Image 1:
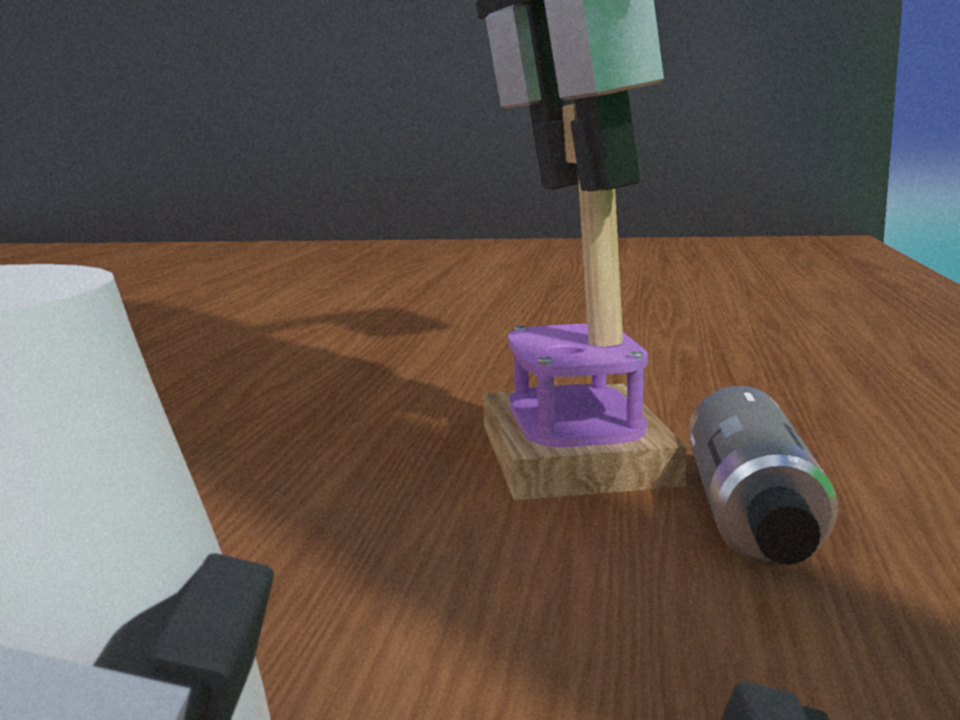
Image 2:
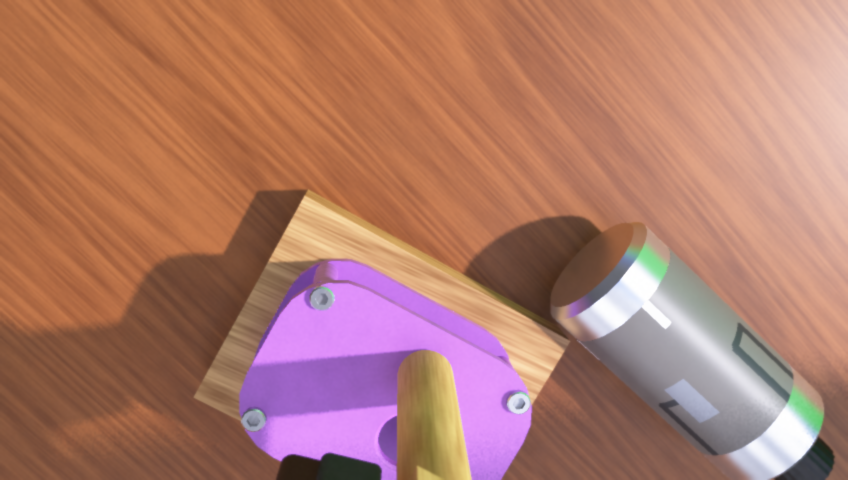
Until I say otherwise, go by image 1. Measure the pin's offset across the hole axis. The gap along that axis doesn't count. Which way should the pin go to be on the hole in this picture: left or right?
left

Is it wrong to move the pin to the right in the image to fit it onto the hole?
Yes

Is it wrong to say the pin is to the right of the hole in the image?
No

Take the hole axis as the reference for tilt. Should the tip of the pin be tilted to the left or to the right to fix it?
The tip should be tilted to the left.

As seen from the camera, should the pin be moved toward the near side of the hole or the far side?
near

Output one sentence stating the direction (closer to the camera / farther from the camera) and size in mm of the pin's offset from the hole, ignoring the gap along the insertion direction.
The pin is 7 mm farther from the camera.

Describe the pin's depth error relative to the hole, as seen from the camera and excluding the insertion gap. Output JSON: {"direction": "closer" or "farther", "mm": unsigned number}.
{"direction": "farther", "mm": 7}
